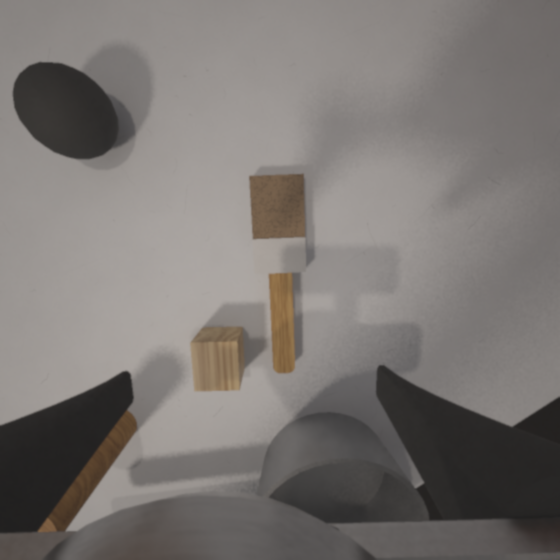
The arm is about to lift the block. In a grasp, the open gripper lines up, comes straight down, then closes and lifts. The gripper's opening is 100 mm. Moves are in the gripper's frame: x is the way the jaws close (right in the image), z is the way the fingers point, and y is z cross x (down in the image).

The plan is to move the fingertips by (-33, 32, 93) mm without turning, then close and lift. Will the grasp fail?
No
